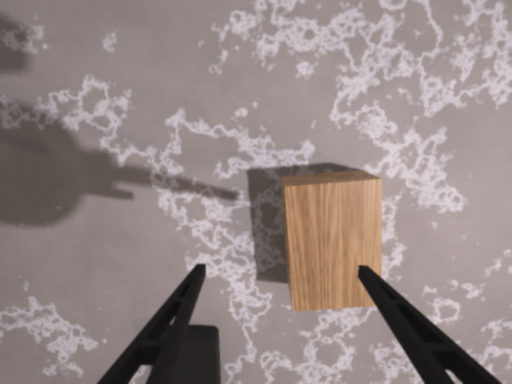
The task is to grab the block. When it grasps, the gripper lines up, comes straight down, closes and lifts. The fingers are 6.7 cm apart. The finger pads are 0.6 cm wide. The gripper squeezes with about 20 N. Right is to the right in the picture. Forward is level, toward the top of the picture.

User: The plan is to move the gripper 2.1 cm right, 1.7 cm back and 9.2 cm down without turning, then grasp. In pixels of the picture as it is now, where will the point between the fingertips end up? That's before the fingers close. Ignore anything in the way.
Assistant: (301, 233)

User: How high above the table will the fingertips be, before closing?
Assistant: -0.4 cm

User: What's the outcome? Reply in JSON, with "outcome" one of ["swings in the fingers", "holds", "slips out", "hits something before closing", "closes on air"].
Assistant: {"outcome": "hits something before closing"}
